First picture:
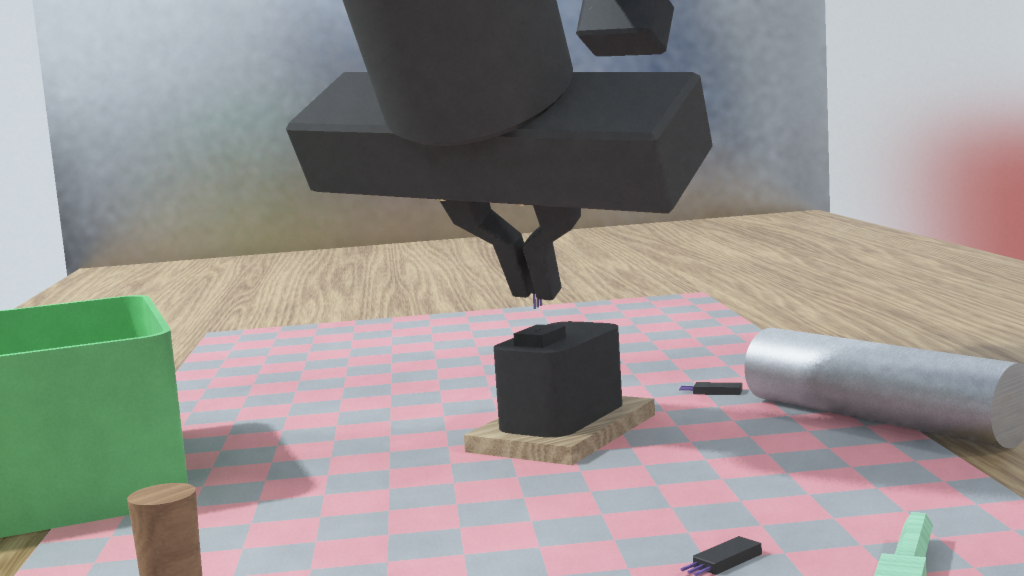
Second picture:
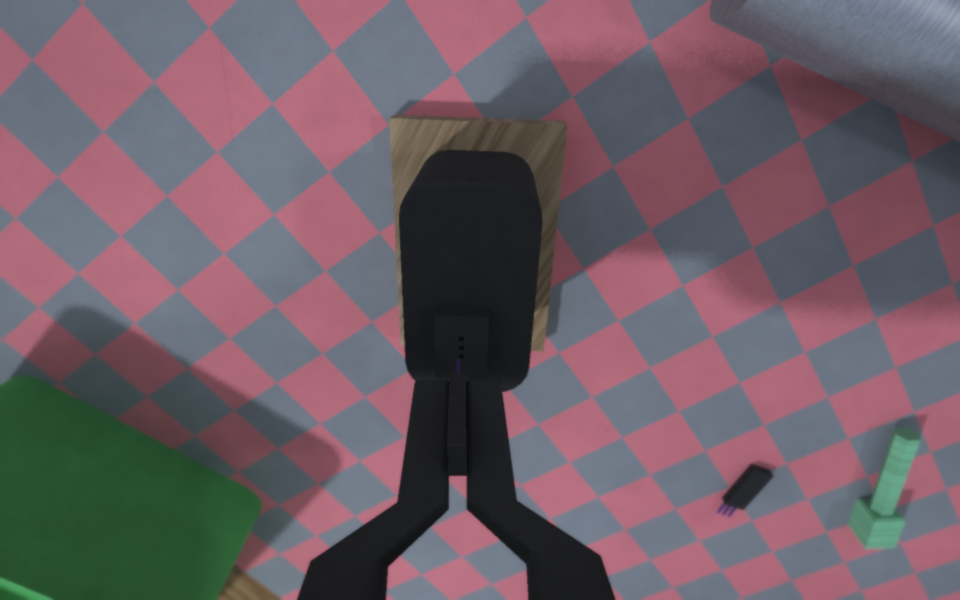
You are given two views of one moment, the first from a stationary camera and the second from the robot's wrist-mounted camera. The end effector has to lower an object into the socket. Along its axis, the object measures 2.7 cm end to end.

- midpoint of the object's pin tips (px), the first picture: (537, 307)
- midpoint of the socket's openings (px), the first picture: (539, 329)
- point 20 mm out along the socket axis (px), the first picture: (536, 279)
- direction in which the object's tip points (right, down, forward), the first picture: [0.04, 0.97, 0.24]
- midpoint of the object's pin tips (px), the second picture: (458, 369)
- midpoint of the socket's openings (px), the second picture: (461, 348)
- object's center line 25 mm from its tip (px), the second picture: (457, 451)
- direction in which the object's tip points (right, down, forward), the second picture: [-0.03, -0.51, 0.86]
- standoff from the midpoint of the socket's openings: 9.0 mm
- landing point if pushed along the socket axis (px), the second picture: (461, 348)
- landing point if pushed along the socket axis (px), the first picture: (539, 329)
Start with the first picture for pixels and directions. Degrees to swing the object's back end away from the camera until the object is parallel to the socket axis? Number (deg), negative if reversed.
4
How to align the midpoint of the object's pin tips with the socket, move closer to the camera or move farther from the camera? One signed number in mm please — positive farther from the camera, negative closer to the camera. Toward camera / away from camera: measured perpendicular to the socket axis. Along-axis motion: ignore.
0.0
